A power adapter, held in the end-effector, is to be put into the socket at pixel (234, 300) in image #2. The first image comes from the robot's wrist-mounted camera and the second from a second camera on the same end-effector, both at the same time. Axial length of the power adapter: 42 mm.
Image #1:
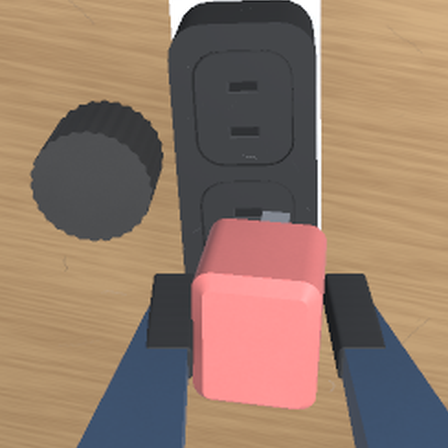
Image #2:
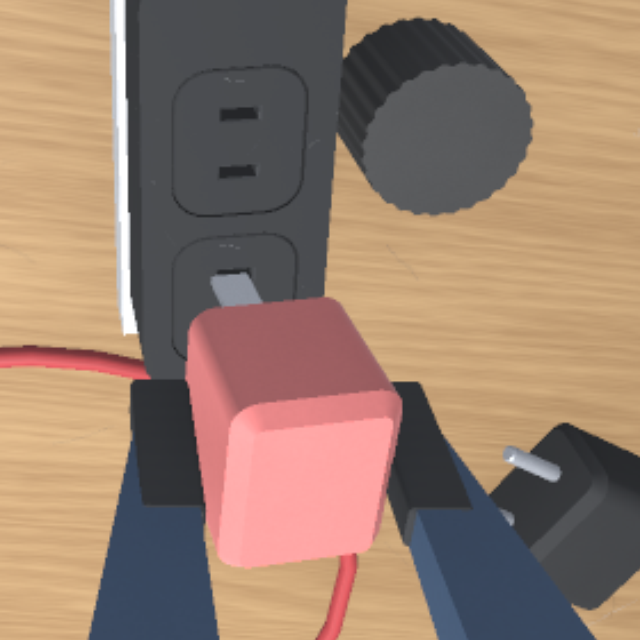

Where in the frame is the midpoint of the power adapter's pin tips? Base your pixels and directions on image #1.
(275, 237)
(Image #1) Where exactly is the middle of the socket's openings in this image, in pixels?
(243, 110)
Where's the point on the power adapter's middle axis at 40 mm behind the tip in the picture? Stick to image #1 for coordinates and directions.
(254, 343)
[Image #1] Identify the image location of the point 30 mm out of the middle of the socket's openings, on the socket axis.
(237, 159)
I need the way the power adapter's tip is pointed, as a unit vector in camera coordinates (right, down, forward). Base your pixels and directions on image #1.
[0.17, -0.39, 0.90]
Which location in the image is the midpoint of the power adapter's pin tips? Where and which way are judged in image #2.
(225, 307)
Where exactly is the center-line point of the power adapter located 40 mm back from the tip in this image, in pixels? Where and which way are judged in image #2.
(308, 481)
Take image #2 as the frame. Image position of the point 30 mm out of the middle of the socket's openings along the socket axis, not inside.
(269, 401)
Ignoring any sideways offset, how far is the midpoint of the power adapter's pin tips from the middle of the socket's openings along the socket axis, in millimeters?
28.8 mm
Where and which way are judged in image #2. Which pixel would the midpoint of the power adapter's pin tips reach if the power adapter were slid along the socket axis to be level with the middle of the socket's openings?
(195, 216)
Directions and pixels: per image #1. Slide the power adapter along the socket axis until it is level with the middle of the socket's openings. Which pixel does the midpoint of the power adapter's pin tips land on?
(277, 182)
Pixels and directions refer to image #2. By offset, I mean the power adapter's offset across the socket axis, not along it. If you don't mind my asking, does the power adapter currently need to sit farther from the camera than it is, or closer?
farther
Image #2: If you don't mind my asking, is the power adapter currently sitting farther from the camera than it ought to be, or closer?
closer
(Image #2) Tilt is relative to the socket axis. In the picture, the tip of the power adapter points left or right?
left
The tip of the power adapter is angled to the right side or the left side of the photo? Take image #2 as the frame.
It is angled to the left side.
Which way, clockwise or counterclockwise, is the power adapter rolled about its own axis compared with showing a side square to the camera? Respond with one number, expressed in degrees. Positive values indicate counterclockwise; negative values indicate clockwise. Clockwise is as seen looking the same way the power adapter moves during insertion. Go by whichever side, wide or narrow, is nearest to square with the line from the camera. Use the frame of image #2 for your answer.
-25
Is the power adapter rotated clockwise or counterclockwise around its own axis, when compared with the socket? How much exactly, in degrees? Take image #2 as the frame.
Clockwise, 3°
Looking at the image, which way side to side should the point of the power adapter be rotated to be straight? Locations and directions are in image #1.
Left
